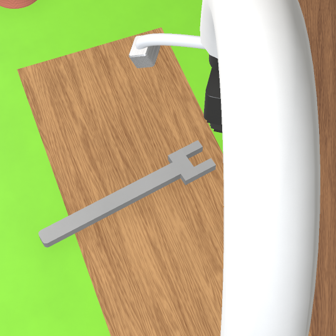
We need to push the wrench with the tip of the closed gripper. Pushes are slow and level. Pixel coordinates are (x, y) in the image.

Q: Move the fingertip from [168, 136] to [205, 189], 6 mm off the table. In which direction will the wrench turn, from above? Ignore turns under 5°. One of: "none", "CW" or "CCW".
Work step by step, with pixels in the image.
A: In the image, it goes mostly down.
The center of mass is at [134, 192].
The push's line passes right of the center of mass.
Pushing down, right of the center of mass, turns it clockwise.
Answer: CW
